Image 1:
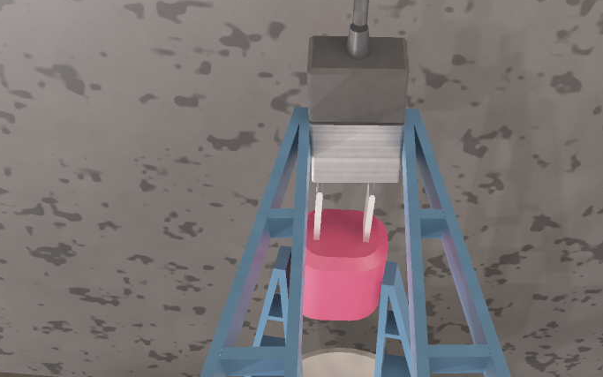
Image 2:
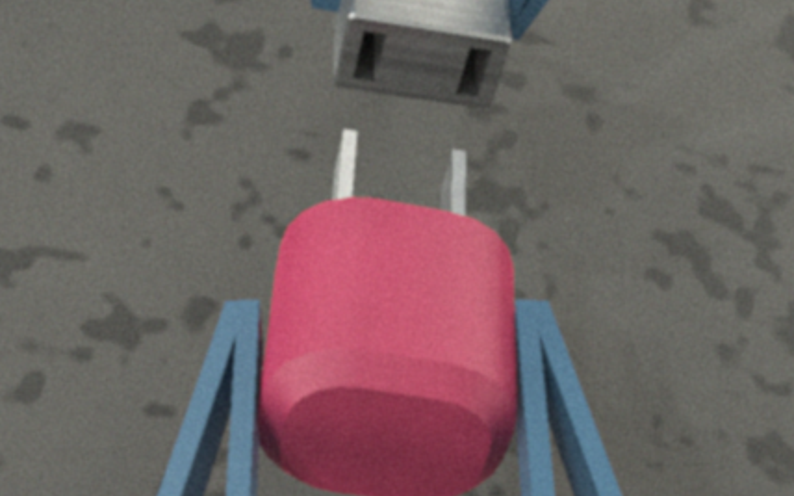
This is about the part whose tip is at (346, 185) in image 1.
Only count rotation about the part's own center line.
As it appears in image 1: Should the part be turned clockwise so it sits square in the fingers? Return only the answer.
yes
